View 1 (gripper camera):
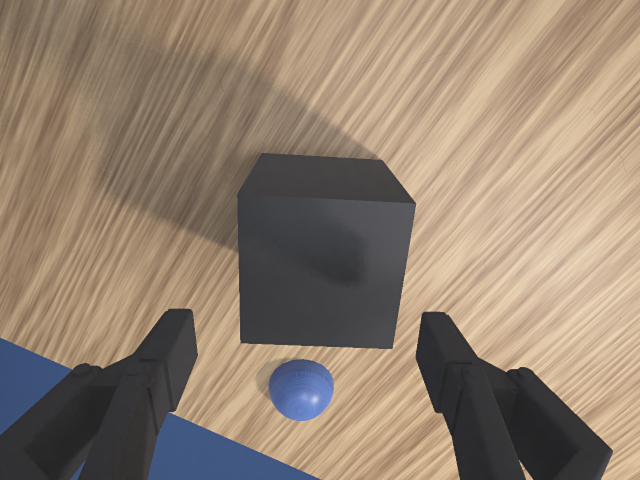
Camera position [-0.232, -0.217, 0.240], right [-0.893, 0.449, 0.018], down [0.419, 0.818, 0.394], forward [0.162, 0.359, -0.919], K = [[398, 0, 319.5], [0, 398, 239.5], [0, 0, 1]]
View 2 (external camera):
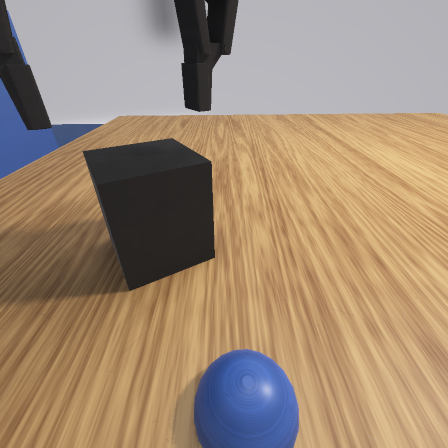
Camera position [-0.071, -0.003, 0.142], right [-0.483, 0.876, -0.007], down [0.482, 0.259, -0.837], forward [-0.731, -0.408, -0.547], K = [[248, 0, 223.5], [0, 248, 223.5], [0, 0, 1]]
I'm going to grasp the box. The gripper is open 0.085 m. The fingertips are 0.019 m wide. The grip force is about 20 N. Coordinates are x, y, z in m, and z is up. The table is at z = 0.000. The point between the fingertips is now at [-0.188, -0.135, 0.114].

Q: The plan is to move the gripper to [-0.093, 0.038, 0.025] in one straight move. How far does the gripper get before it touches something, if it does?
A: All the way

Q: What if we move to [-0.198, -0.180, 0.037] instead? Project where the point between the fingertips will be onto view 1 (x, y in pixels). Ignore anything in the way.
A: [286, 170]

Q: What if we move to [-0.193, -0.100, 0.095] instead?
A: [352, 361]
